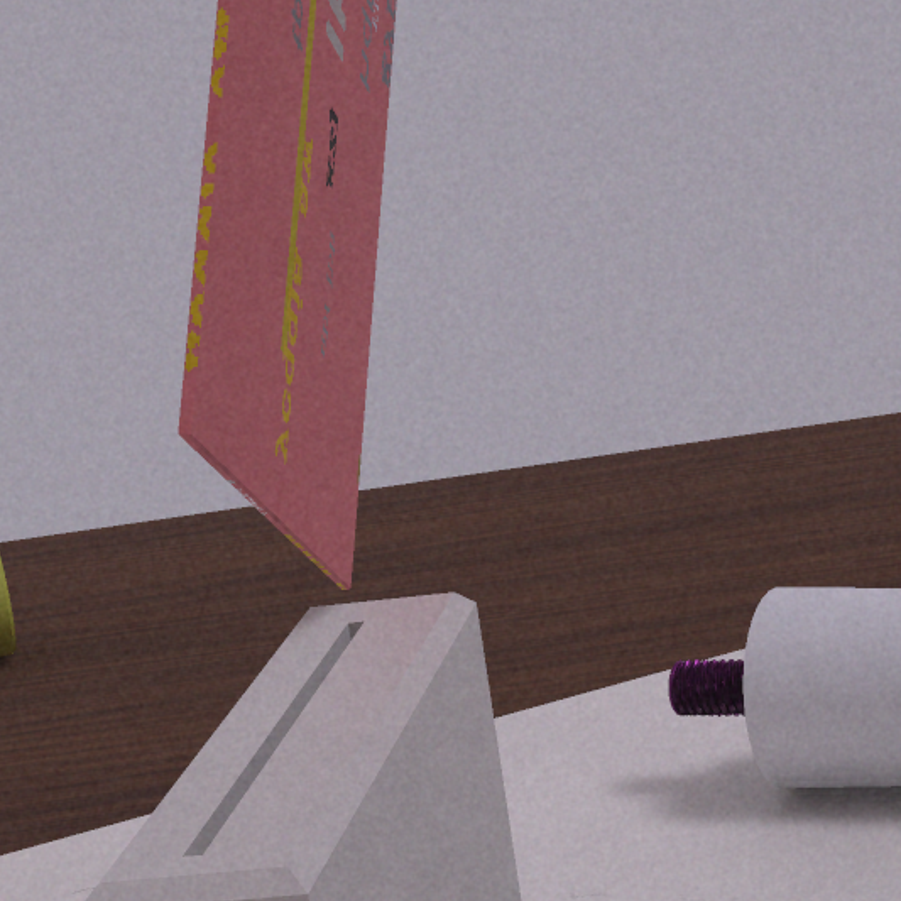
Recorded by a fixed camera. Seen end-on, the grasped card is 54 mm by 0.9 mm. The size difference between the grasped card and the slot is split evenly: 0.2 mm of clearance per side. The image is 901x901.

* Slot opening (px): (284, 725)
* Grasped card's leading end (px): (273, 522)
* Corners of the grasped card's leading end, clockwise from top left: (182, 441), (196, 442), (347, 587), (336, 586)
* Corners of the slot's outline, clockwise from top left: (345, 626), (362, 624), (206, 849), (185, 851)
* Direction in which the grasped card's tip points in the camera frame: [-0.07, 0.97, -0.22]
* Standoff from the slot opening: 13 mm
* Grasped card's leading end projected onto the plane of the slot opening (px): (300, 684)
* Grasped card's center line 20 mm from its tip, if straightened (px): (230, 257)

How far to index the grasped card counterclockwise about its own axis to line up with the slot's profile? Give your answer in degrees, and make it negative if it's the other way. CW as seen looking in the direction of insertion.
-1

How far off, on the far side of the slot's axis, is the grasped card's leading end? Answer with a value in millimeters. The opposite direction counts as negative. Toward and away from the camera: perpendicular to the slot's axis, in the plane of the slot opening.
10

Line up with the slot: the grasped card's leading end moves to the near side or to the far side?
Near side

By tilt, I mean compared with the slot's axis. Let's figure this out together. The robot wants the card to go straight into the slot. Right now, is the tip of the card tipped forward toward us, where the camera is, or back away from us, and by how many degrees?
Forward toward us, 24 degrees.

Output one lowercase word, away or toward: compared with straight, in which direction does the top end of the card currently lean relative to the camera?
away

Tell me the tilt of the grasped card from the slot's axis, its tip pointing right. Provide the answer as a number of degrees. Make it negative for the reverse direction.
-14

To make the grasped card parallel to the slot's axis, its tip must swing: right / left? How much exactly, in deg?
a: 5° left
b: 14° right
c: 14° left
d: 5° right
b
